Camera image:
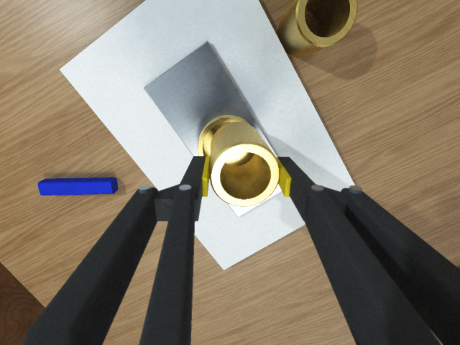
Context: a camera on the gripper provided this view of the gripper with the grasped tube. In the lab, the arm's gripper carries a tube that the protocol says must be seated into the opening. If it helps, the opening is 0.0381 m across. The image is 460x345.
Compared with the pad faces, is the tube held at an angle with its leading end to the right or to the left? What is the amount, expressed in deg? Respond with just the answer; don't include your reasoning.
left, 2.0°
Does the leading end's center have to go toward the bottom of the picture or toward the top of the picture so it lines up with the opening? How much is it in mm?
down, 3.0 mm
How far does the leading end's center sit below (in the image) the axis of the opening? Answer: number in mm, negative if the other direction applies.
-3.0
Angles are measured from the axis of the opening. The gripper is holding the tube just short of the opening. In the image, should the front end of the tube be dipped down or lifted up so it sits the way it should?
down
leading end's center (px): (236, 148)
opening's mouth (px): (228, 149)
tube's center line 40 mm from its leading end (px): (243, 170)
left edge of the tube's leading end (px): (210, 148)
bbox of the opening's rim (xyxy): [202, 122, 255, 173]
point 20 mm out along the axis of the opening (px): (229, 156)
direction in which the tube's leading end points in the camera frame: [-0.07, -0.39, 0.92]
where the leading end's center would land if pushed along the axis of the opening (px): (235, 144)
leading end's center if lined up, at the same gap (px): (229, 152)
